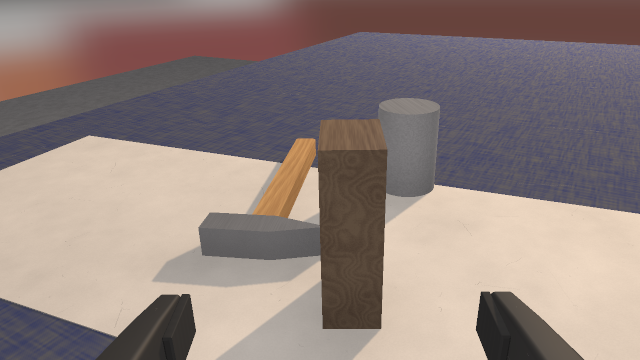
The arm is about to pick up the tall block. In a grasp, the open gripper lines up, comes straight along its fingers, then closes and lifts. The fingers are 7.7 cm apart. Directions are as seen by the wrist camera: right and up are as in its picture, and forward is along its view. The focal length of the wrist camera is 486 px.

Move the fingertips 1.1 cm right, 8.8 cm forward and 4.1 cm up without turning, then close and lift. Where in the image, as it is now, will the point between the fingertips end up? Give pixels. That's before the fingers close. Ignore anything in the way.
[352, 168]

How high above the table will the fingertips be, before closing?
8.6 cm

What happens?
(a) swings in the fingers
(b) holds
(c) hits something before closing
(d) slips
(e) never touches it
b
